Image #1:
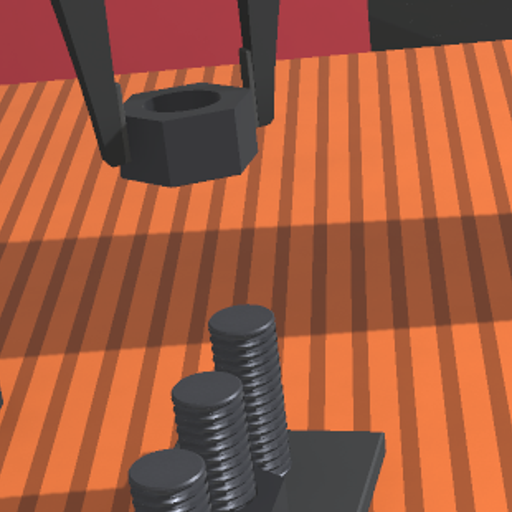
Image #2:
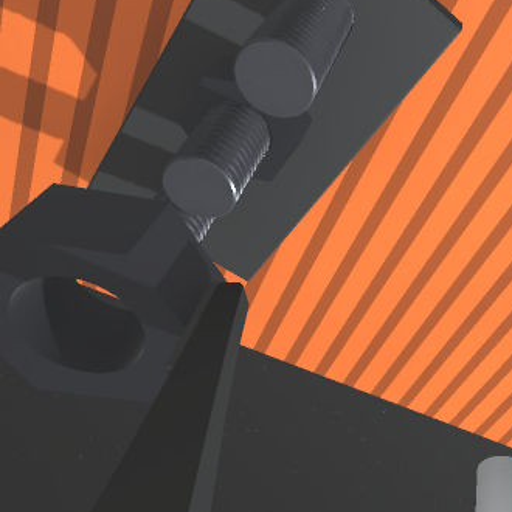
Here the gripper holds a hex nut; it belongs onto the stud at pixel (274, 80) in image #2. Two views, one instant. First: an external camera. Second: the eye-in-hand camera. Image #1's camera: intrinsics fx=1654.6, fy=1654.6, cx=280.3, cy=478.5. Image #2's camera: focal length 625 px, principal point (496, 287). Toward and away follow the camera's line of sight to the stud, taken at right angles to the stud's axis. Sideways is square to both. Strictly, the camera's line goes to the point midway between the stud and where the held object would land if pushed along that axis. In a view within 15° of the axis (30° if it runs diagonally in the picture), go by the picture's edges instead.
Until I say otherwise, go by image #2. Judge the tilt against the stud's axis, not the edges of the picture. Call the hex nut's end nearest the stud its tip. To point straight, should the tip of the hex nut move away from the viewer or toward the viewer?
toward

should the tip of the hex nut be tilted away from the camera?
no

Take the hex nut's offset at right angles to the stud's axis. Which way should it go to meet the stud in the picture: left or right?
Right

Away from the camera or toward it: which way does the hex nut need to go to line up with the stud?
toward
